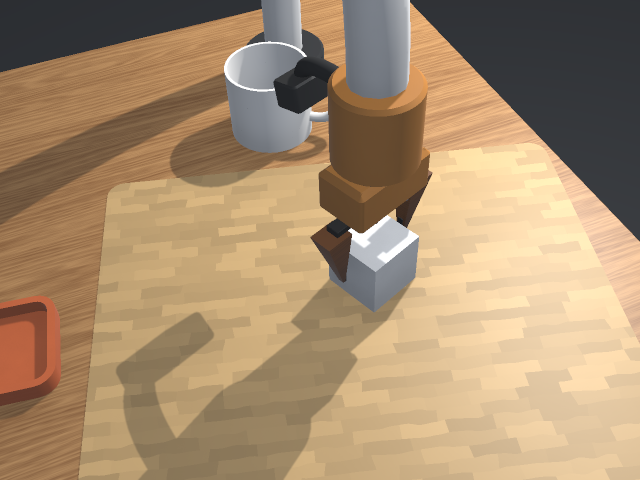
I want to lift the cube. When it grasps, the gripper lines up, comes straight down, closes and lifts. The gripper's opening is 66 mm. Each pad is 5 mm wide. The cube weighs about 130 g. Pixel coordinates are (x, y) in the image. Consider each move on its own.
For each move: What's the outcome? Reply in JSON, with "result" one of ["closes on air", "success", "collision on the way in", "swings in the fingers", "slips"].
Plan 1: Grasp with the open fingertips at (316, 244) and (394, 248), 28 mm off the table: {"result": "collision on the way in"}
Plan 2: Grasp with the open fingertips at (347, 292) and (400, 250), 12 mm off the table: {"result": "success"}
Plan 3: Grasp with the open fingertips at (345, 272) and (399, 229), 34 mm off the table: {"result": "success"}
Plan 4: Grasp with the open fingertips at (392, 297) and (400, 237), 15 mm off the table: {"result": "slips"}
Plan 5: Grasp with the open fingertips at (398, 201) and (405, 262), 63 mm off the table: {"result": "closes on air"}
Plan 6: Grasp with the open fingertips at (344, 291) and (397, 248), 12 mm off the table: {"result": "success"}
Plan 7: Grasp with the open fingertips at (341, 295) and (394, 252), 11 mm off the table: {"result": "success"}
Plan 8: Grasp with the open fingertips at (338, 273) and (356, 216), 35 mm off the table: {"result": "slips"}
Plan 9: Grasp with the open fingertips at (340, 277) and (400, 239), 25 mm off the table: {"result": "success"}
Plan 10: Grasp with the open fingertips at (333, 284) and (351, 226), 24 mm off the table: {"result": "slips"}
